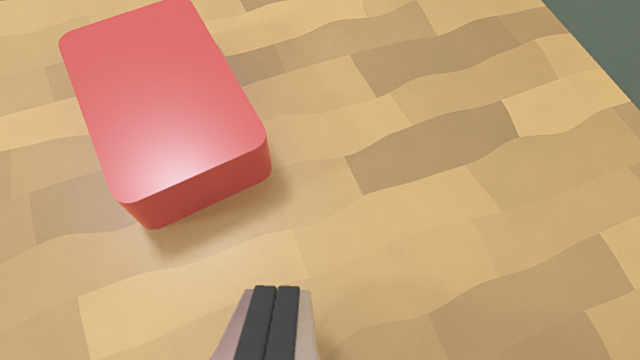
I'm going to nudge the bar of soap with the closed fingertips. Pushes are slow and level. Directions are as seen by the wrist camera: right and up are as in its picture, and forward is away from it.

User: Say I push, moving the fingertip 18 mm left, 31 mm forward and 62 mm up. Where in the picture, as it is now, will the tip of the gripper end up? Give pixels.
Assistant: (237, 128)

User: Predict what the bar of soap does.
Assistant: It slides, and turns counterclockwise by about 15° (seen from above).
